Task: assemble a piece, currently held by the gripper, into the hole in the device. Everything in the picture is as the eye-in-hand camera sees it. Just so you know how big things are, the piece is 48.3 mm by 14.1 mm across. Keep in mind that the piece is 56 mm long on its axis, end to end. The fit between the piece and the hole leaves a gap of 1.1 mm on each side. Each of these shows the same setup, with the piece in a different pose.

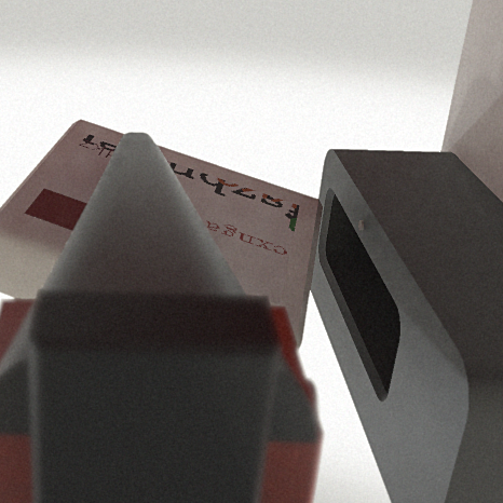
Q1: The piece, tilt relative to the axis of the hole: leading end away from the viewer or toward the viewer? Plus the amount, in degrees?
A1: Toward, 6°

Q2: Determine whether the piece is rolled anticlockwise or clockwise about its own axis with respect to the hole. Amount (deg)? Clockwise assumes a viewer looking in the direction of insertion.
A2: Clockwise, 6°

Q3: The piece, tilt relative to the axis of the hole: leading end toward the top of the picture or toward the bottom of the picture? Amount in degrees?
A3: Down, 18°

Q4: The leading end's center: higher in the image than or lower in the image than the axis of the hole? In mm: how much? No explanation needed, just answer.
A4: Lower, 2 mm

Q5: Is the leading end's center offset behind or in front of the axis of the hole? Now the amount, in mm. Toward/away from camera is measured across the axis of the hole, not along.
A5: In front, 3 mm

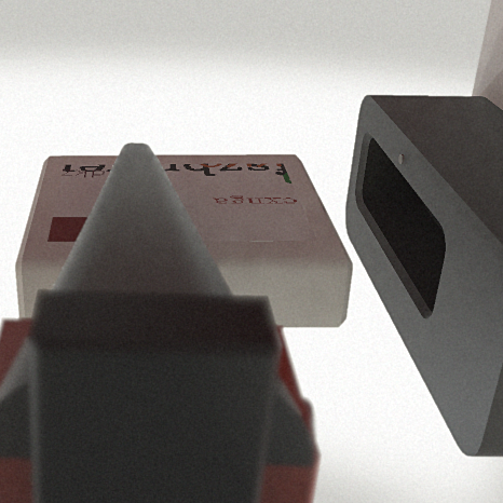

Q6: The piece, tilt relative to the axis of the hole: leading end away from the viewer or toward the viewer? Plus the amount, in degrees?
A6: Toward, 1°

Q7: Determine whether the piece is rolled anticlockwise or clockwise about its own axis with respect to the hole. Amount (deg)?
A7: 0°

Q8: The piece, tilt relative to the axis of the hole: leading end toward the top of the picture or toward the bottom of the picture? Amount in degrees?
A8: Up, 1°

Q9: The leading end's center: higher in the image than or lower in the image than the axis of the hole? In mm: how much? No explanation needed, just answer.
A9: Lower, 3 mm

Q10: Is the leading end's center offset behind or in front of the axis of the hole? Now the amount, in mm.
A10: In front, 6 mm

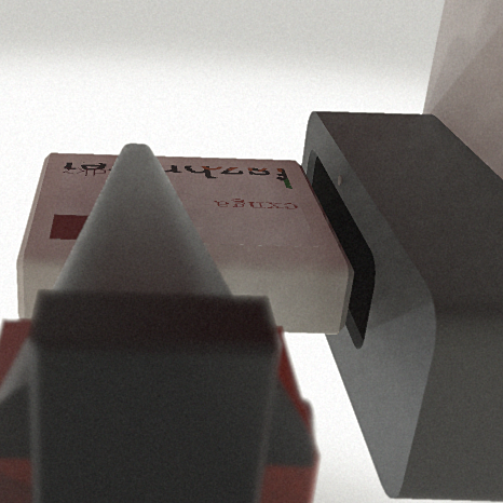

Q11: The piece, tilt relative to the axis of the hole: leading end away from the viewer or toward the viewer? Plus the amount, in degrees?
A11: 0°

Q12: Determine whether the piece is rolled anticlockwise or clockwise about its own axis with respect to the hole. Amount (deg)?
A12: 0°

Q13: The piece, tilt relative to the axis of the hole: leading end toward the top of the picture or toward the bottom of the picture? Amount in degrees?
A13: 0°

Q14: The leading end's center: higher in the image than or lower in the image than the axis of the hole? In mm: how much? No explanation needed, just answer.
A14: 0 mm

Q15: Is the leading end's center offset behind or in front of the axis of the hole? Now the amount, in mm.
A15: 0 mm

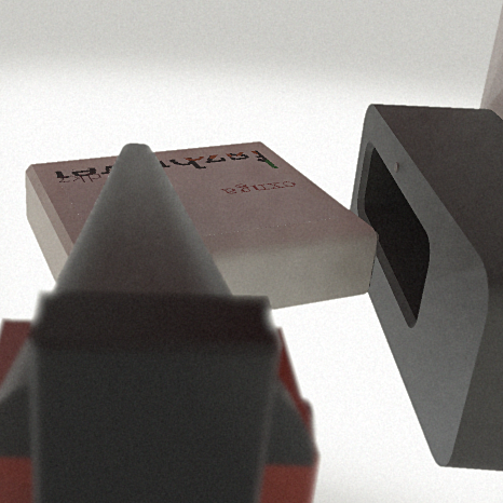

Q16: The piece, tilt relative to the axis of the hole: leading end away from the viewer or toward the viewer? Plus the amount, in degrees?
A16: Away, 20°

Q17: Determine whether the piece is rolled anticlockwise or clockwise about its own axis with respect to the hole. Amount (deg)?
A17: Clockwise, 1°

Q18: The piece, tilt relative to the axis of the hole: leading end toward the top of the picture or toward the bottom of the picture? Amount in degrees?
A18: Up, 10°

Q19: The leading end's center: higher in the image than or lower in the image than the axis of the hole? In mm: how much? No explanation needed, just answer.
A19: Higher, 2 mm

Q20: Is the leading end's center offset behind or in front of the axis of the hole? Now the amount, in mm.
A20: Behind, 5 mm

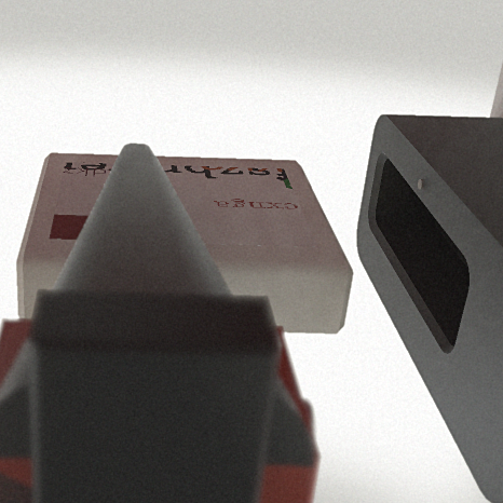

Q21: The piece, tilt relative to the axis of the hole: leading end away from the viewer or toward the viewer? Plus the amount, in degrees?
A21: 0°

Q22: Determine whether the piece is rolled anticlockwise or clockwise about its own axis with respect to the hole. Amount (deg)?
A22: 0°

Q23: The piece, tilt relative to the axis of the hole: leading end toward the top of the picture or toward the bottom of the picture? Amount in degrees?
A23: 0°

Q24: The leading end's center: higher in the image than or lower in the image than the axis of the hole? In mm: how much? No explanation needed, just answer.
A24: 0 mm

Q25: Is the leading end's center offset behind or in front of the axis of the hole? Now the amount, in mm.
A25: 0 mm

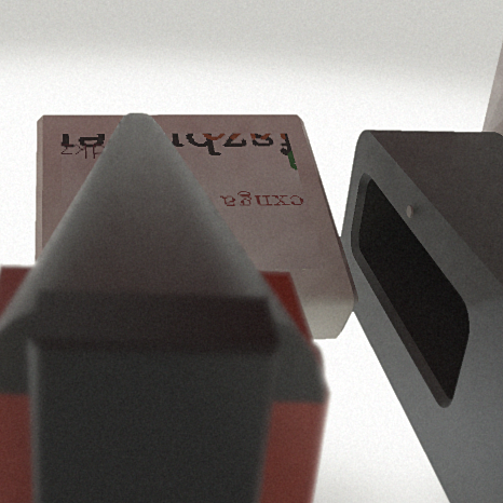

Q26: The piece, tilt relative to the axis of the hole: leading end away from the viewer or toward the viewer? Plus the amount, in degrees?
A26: Away, 3°

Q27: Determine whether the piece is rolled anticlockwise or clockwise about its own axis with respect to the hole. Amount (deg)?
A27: Clockwise, 24°

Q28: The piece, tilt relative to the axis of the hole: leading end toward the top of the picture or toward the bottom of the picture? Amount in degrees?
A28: Up, 2°

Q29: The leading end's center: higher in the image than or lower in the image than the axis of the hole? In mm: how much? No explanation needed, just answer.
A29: Higher, 10 mm

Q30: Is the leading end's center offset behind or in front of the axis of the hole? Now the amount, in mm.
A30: Behind, 18 mm

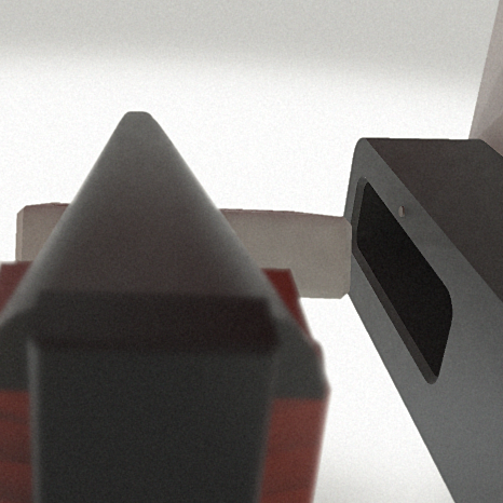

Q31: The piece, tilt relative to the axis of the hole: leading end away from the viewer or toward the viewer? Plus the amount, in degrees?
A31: Toward, 2°

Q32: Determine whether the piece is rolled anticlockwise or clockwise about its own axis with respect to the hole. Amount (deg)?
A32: Anticlockwise, 25°

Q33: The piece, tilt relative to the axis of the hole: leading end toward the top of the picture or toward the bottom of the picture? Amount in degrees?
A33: Down, 1°

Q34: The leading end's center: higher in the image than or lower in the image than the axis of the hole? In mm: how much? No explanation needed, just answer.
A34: Higher, 3 mm

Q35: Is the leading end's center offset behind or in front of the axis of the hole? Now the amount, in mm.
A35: Behind, 1 mm

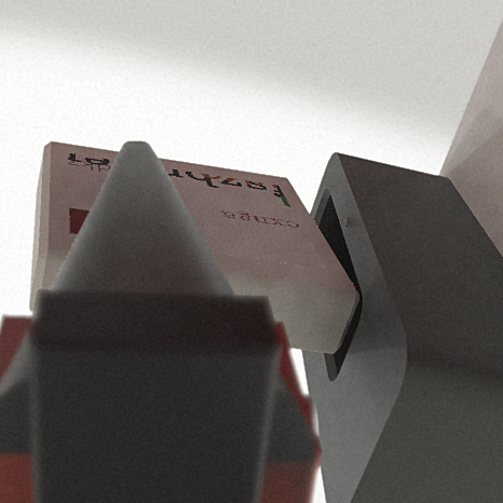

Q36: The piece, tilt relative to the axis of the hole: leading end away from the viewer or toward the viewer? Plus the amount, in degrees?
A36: Away, 10°

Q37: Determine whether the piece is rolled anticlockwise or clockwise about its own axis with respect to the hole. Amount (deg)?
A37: 0°

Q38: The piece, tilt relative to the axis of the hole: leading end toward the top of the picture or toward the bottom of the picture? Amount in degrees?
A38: Up, 5°

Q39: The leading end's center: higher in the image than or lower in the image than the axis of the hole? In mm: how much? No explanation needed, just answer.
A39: Higher, 3 mm

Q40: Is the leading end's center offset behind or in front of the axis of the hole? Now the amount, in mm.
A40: In front, 2 mm
